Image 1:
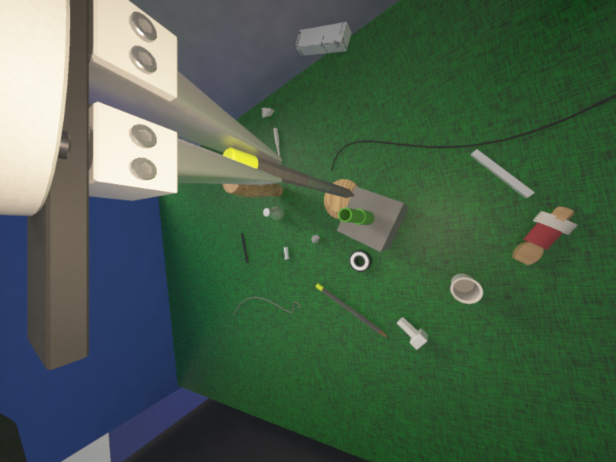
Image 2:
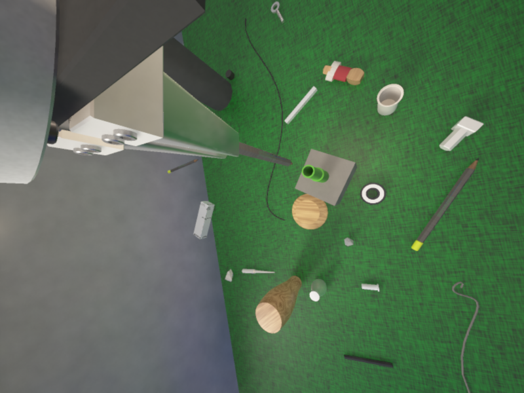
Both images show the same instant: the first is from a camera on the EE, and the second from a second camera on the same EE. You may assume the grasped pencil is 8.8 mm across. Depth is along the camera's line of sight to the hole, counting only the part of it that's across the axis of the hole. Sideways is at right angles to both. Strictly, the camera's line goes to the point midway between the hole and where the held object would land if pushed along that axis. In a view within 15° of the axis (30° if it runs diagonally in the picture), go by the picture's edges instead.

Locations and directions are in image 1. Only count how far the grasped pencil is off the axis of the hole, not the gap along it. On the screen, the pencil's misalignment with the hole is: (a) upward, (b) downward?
(a) upward
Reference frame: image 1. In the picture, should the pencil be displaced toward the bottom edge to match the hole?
Yes
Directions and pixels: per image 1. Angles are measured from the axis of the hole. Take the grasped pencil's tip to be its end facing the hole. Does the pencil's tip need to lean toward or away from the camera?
It needs to lean away from the camera.
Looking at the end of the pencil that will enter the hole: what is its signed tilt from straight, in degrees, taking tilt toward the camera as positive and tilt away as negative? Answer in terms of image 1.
2°
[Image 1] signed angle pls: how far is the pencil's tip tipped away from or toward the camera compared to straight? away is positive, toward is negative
-2°
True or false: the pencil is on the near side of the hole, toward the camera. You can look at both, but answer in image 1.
True
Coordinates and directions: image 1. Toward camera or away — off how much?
4.2 mm toward the camera.
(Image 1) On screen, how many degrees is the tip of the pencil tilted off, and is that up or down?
2°, up
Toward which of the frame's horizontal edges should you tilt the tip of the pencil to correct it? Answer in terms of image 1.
Toward the bottom edge
